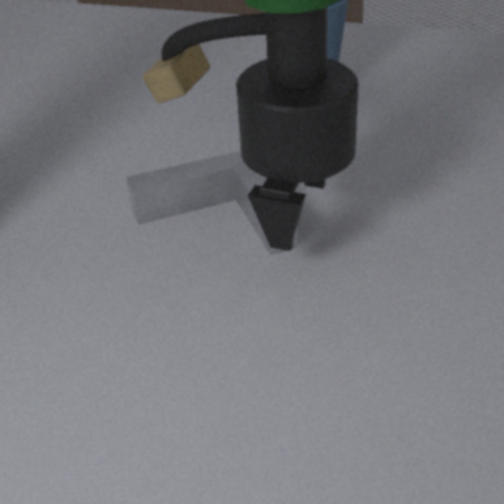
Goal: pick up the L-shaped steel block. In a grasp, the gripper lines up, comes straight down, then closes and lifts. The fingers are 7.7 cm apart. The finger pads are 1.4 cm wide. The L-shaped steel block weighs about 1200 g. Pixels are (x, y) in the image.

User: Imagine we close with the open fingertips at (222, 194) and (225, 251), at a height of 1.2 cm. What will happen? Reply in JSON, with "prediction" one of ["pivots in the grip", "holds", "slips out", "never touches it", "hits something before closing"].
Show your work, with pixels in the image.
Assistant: Way in: a finger hits the L-shaped steel block at (210, 171).
Answer: {"prediction": "hits something before closing"}
